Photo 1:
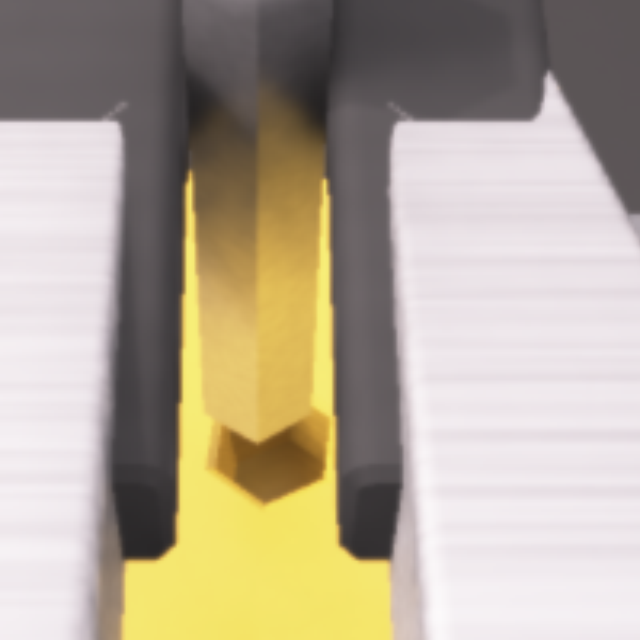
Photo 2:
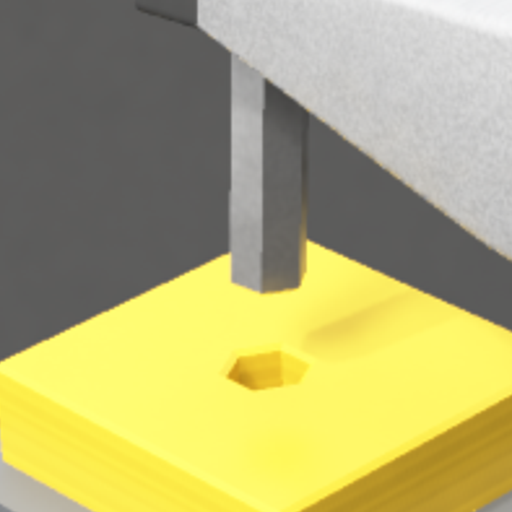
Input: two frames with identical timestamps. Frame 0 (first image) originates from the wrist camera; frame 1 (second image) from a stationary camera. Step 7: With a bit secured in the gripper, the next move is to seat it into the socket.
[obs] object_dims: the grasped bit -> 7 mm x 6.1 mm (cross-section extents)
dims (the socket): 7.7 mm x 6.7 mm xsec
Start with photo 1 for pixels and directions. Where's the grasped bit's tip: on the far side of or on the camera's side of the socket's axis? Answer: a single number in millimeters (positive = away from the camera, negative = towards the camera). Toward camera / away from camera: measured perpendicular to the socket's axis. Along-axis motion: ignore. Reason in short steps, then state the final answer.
Photo 1: tip at [257, 387], socket at [272, 440]
Photo 2: tip at [268, 281], socket at [267, 366]
Let g be the gap along the axis, d the offset away from photo 1's camera, and s the offset to the right in photo 1
s ≈ -0.3 mm
In photo 1 it looks 3.0 mm out along the axis: 0.42 g + 0.91 d = 3.0
In photo 2 it looks 7.4 mm out along the axis: 0.87 g + 0.26 d + 0.42 s = 7.4
Solving: g = 8.9 mm, d = -0.8 mm
Answer: -0.8
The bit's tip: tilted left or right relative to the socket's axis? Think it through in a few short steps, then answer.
Tip at [257, 387]
30 mm back along its center line: [257, 87]
If it were straight, that would be at [198, 82]
The difference has a component of 56.9 px right
At about 22.38 px/mm, that's 56.9 / 22.38 = 2.5 mm
Its top leans asin(2.5 / 30) = 5° that way, so its tip points left
Answer: Left
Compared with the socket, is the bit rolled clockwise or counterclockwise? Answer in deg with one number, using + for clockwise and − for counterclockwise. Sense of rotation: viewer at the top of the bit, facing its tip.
-7
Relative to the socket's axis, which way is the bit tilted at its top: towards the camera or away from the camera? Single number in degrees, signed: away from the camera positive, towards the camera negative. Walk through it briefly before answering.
Tip at [257, 387]
30 mm back along its center line: [257, 87]
If it were straight, that would be at [198, 82]
The difference has a component of 15.0 px towards the camera
At about 18.31 px/mm, that's 15.0 / 18.31 = 0.8 mm
Its top leans asin(0.8 / 30) = 2° that way, so its tip points away from the camera
Answer: -2
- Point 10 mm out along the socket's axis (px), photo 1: [258, 363]
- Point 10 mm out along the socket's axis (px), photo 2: [261, 266]
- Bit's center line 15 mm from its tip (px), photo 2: [270, 121]
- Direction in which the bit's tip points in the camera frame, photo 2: [-0.01, 0.92, 0.40]
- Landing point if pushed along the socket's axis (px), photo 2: [274, 369]
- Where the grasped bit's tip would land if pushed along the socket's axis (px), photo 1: [270, 454]
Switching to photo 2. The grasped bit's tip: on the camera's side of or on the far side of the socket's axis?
Camera's side
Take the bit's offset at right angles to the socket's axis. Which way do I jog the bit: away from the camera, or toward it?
away
